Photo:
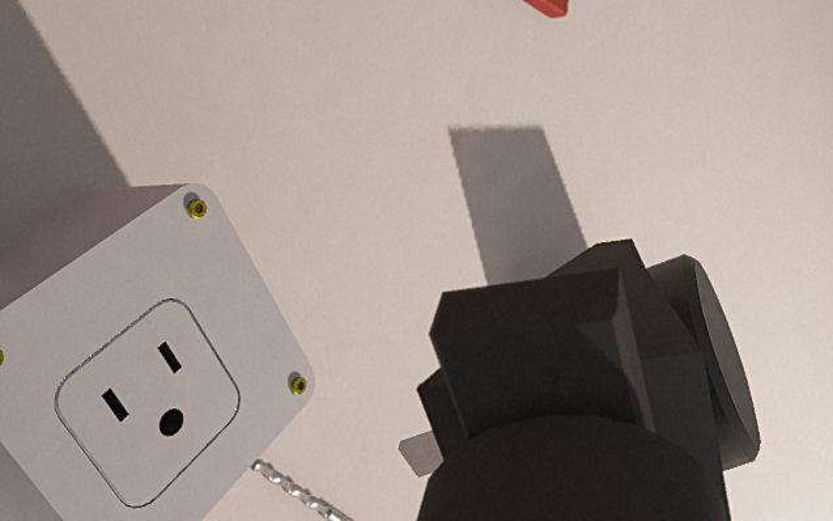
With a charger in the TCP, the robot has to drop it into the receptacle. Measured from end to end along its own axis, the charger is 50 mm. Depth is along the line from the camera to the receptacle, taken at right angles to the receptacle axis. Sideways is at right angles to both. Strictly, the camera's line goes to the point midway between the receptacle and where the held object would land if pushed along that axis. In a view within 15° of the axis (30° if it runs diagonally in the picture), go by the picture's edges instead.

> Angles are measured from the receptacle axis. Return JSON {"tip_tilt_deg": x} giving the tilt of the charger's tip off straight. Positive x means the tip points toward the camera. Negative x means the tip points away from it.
{"tip_tilt_deg": 10}
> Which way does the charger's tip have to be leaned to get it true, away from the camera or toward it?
Away
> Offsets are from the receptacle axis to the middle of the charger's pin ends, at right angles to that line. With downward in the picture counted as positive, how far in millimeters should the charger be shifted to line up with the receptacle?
-3.0 mm
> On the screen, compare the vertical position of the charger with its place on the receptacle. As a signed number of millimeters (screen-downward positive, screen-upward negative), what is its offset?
+3.0 mm
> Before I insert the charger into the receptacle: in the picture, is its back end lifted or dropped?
Lifted
